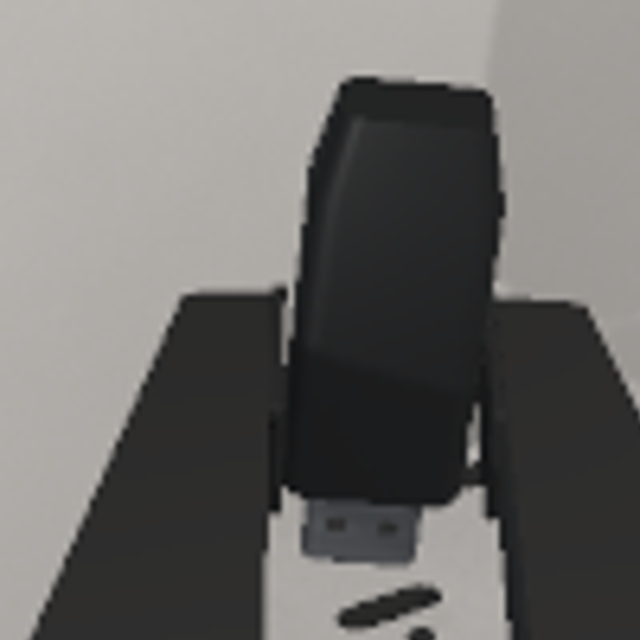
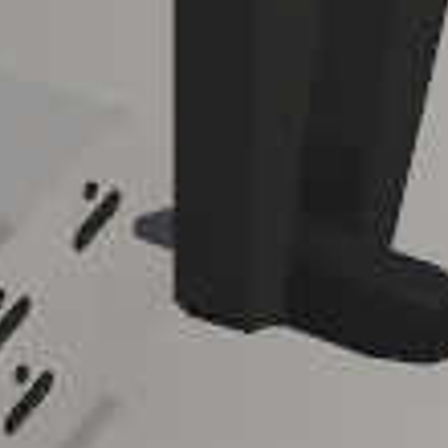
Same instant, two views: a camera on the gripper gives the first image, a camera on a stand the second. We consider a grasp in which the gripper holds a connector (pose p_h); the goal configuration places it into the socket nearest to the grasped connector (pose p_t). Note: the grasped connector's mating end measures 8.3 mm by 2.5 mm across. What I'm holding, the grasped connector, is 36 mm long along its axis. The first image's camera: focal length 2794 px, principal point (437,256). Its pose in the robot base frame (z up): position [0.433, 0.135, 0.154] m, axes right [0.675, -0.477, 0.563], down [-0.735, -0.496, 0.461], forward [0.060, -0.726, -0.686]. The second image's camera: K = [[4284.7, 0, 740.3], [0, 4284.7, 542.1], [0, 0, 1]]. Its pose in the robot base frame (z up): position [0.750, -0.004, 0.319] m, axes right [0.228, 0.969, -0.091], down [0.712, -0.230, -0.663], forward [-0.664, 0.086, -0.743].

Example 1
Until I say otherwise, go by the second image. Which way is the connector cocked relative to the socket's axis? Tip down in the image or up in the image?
up
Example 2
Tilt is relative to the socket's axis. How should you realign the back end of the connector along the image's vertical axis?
Tilt it up
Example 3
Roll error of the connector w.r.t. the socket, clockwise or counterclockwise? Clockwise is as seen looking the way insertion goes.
clockwise
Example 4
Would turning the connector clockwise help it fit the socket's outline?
No.
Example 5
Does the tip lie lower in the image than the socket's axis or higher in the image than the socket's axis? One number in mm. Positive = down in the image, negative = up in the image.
-1.7
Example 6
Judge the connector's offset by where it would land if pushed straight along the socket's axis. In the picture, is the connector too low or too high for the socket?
It's too high in the picture.
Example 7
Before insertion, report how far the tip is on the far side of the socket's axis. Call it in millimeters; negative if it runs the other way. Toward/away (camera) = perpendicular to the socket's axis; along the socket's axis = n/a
+2.2
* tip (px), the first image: (357,555)
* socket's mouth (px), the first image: (388,607)
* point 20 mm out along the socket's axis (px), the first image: (411,376)
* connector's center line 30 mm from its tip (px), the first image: (406,185)
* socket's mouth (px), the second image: (97,220)
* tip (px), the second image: (156,221)
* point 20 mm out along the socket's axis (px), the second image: (263,274)
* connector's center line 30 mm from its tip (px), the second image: (401,310)
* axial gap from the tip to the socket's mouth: 5.2 mm
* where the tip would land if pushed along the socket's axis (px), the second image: (113,207)
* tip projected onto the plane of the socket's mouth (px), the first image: (352,613)
